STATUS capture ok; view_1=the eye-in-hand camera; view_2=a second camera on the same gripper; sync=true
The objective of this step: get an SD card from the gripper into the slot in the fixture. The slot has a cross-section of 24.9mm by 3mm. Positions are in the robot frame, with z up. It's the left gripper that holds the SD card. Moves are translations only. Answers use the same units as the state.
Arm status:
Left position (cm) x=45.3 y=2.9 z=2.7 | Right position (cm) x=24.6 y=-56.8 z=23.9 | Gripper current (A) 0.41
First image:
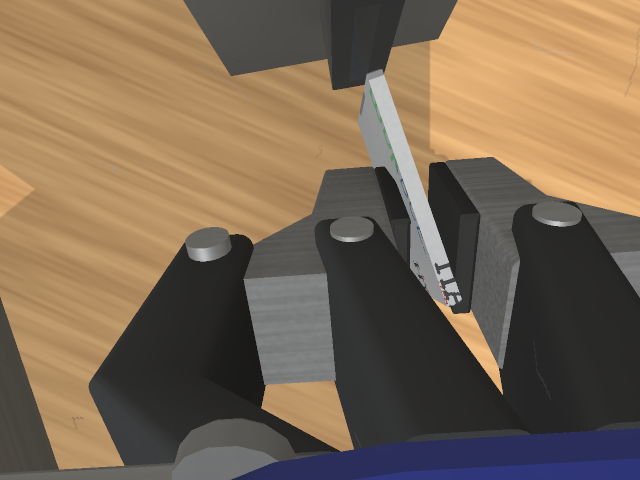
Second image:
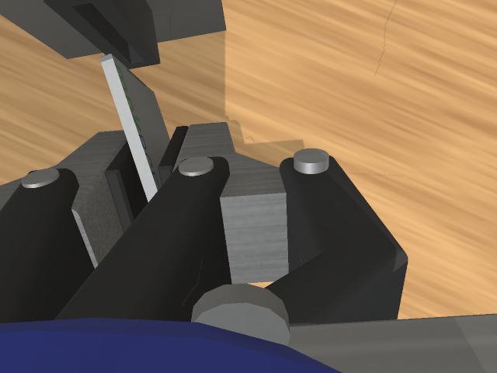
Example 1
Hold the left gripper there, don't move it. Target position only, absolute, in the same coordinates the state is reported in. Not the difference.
x=45.3 y=2.9 z=2.7
